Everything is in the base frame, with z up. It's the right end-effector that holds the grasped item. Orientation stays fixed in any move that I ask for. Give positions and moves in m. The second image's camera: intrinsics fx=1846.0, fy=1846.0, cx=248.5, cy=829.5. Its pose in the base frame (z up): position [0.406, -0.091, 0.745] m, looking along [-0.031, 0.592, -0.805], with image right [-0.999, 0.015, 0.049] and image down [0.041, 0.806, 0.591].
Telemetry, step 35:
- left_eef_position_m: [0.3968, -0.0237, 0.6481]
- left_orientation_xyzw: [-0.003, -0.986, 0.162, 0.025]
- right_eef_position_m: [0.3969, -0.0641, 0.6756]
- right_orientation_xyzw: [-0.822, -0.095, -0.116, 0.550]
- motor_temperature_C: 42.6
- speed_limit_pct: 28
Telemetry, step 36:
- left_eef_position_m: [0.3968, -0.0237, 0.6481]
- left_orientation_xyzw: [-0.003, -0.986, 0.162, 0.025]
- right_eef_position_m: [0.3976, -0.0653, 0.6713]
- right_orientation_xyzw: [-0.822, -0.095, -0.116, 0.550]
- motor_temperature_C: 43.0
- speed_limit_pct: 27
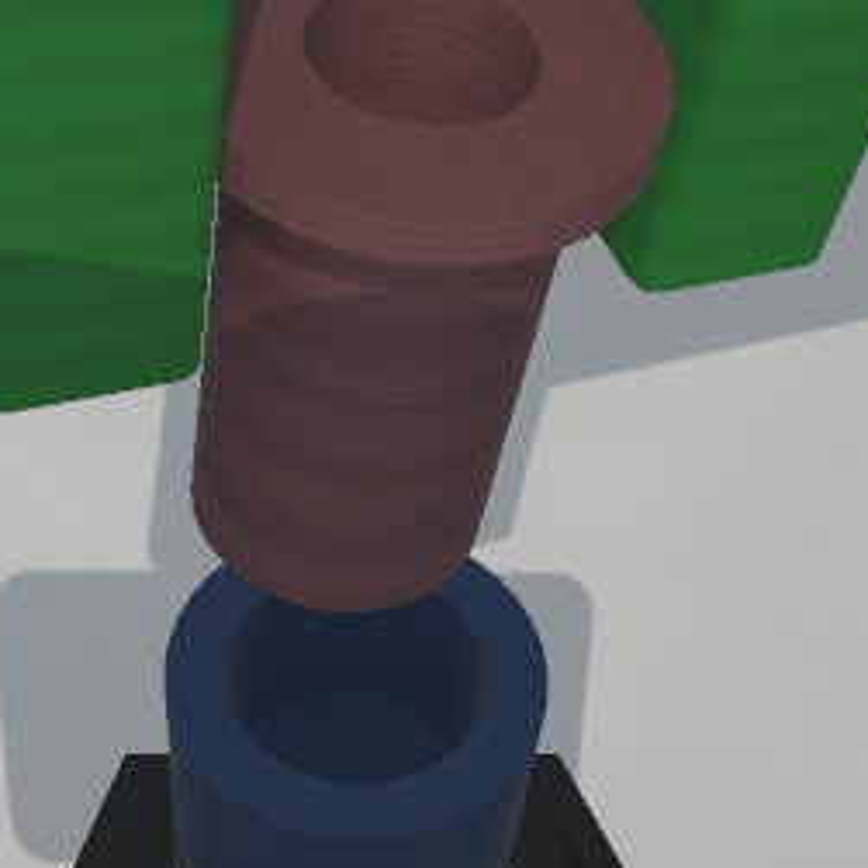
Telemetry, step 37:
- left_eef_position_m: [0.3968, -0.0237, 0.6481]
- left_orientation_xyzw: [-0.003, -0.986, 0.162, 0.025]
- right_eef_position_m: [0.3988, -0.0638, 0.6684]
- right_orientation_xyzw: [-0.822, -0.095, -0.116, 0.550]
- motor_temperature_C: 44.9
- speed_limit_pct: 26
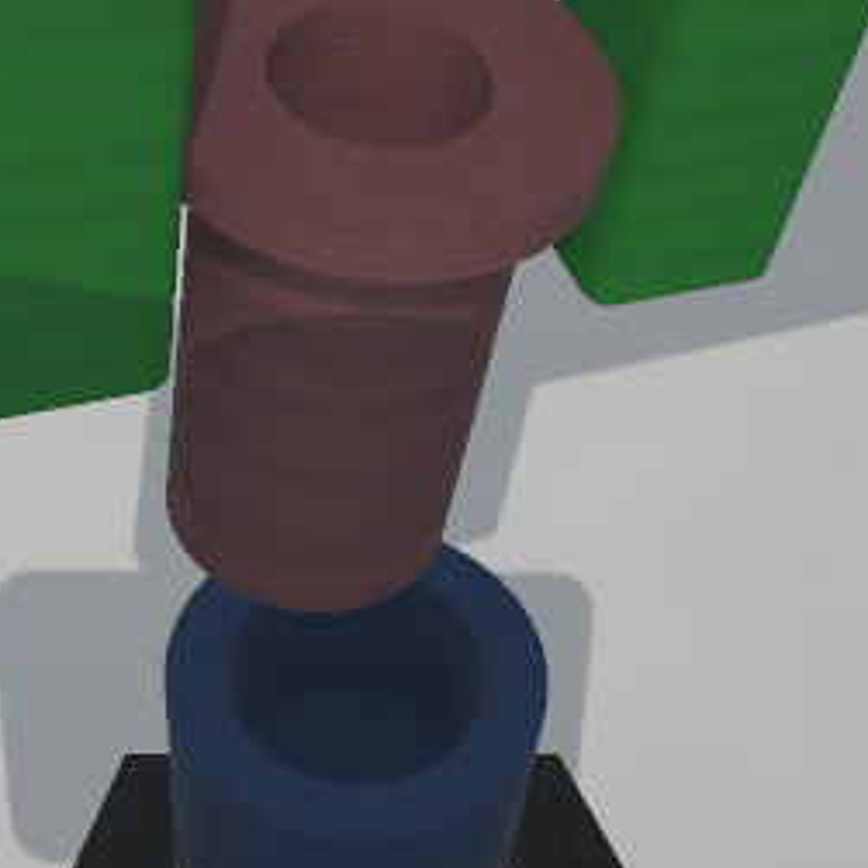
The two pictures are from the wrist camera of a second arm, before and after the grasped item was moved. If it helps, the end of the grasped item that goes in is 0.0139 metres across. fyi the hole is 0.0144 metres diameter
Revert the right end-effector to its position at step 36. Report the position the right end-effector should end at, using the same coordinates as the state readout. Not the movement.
[0.3976, -0.0653, 0.6713]

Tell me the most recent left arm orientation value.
[-0.003, -0.986, 0.162, 0.025]
